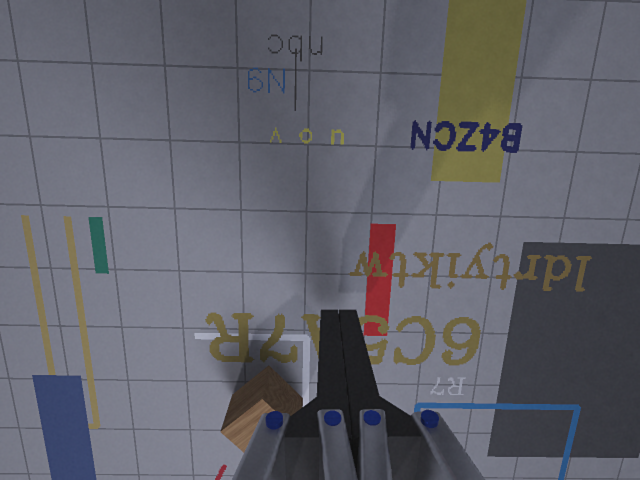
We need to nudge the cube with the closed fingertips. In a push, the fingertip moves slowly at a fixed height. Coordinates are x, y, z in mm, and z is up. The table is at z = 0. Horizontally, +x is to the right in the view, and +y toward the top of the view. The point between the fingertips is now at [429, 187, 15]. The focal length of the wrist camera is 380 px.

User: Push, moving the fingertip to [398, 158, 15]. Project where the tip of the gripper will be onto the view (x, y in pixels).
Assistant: [262, 393]

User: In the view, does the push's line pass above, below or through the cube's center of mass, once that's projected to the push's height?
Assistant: Above it

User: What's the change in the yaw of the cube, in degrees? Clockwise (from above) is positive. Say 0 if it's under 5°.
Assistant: -35

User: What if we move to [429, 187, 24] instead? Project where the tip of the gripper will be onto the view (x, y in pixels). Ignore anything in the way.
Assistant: [339, 342]
